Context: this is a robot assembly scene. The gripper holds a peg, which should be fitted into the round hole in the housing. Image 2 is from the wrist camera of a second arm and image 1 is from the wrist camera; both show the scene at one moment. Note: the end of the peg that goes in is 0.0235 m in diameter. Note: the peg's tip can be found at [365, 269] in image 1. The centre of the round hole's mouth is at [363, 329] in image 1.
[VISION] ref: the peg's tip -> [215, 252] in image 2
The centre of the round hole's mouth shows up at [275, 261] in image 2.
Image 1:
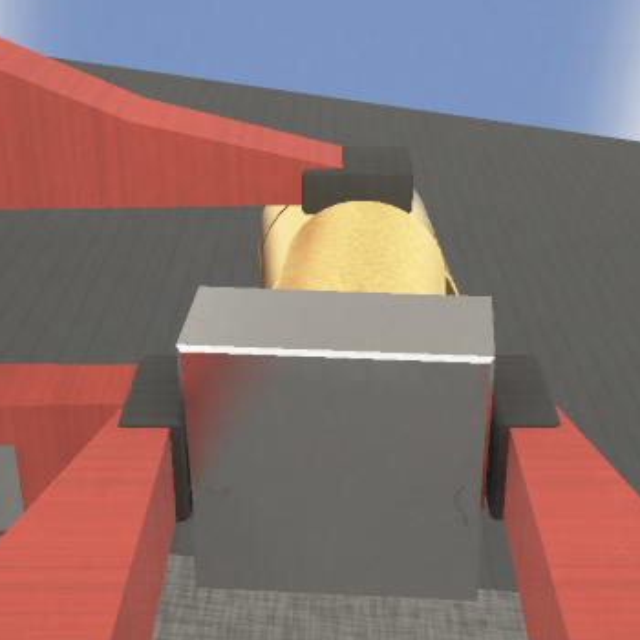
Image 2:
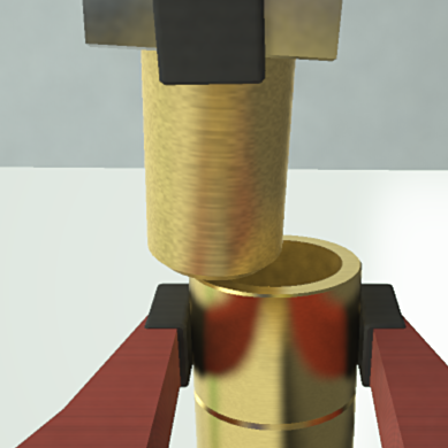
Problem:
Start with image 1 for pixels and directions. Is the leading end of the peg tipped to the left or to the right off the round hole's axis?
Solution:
right

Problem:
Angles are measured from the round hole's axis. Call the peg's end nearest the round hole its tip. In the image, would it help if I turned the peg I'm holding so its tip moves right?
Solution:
No

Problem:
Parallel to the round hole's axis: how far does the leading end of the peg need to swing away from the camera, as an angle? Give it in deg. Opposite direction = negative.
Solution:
1

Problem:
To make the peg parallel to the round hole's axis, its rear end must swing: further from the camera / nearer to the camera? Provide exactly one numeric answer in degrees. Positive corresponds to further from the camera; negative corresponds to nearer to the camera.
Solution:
-1

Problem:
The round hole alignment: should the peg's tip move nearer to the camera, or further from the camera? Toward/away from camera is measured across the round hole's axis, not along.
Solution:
further

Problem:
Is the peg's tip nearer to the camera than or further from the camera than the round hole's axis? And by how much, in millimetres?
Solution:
nearer, 10 mm
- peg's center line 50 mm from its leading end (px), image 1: [337, 466]
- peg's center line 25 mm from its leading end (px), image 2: [217, 115]
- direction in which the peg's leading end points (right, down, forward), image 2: [-0.06, 0.85, 0.52]
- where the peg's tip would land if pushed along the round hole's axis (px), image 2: [215, 261]
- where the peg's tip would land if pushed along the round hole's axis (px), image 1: [364, 264]
